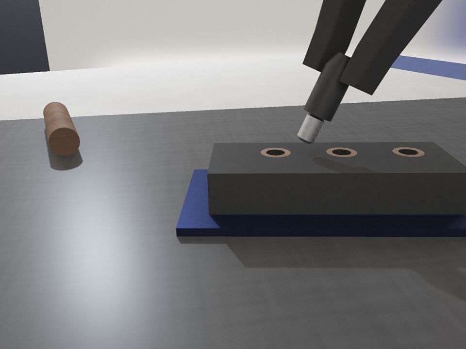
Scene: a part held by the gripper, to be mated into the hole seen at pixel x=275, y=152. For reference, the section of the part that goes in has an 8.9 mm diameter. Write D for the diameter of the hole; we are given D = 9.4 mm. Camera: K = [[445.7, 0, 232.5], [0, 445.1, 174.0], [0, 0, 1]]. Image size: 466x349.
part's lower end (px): (304, 141)
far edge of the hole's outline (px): (275, 149)
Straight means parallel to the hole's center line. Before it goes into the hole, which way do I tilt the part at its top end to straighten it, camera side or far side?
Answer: Camera side
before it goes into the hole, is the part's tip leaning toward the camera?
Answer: yes
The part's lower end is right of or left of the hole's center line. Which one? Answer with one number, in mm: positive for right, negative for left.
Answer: 14
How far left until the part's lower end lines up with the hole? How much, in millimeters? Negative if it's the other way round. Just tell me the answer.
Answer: 14
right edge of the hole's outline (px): (285, 152)
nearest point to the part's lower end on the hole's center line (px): (275, 140)
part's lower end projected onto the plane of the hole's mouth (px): (303, 153)
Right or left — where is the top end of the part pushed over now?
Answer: It is pushed over to the right.
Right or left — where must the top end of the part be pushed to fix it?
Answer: It must be pushed to the left.
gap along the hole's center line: 6 mm
